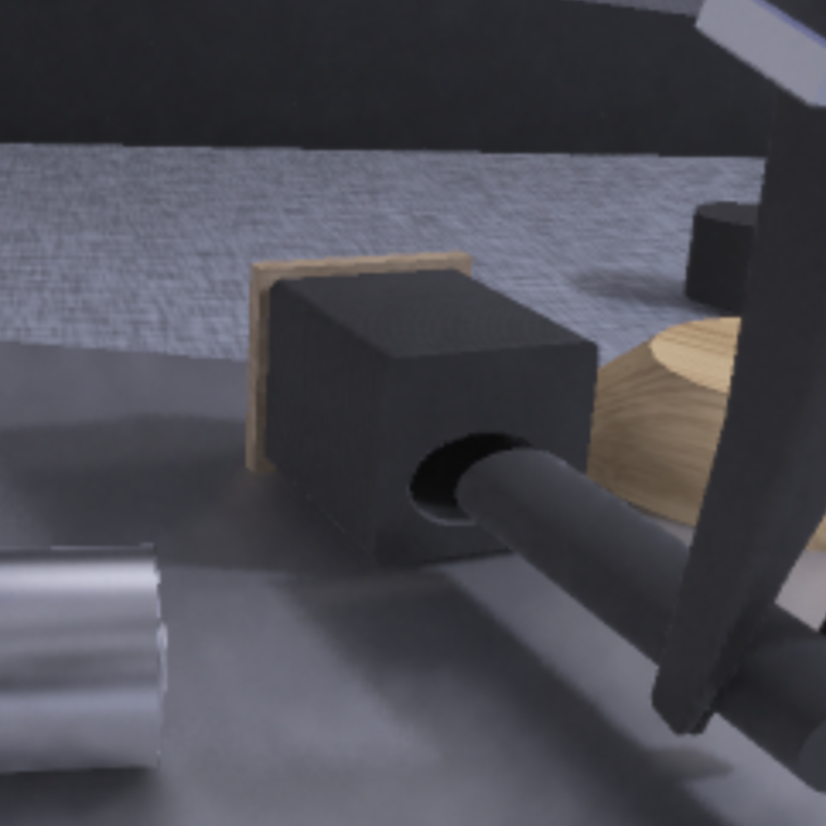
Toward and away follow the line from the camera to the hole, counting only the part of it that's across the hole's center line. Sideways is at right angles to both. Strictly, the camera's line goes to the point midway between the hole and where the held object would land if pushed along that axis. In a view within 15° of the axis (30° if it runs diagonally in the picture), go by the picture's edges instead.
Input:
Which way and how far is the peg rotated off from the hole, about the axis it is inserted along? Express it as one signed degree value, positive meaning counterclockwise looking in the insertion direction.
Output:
-5°

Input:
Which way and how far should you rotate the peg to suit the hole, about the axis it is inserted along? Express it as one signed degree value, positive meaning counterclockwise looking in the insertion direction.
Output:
+5°

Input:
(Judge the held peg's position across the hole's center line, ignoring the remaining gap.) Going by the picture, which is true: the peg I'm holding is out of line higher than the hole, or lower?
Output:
higher

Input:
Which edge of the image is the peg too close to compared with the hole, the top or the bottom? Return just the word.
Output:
top
